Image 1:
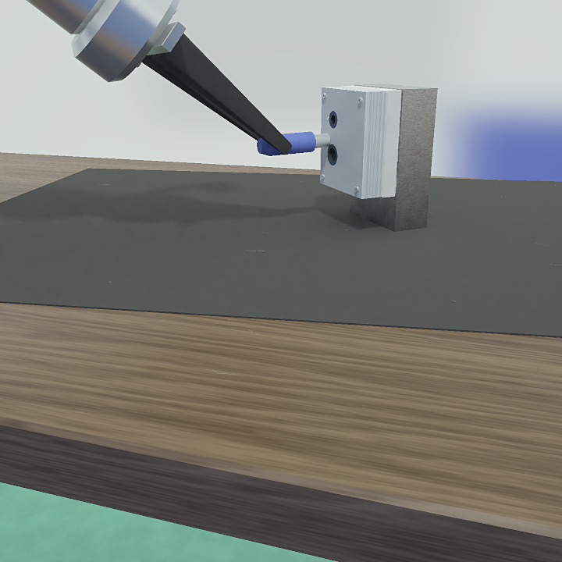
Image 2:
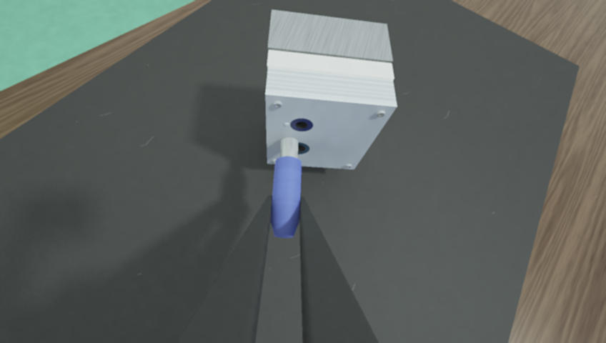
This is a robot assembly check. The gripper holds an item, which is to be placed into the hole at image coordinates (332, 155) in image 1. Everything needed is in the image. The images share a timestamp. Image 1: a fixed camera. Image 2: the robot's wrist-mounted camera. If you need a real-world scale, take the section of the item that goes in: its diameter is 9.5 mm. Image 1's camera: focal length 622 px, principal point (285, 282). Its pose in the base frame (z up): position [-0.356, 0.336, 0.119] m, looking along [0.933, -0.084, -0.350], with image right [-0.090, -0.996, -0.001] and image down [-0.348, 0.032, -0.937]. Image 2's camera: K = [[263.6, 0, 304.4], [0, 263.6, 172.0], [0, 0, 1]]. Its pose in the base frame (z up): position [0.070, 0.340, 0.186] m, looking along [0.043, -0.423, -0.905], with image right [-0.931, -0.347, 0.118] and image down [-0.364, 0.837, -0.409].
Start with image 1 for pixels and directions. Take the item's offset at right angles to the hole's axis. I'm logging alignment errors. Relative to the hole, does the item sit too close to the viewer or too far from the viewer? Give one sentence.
It sits too far from the viewer.
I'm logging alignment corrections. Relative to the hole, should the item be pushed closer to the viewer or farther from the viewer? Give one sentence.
It should be pushed closer to the viewer.
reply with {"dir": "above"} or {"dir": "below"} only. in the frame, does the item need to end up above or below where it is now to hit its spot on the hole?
{"dir": "below"}
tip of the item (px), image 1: (328, 140)
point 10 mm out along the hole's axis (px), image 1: (319, 155)
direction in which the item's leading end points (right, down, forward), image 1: [0.91, -0.17, 0.37]
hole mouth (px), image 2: (297, 148)
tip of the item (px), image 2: (289, 139)
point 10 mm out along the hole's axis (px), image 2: (296, 163)
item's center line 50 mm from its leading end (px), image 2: (284, 229)
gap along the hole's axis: 0.2 mm
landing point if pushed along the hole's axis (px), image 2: (289, 139)
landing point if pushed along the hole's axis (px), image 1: (329, 140)
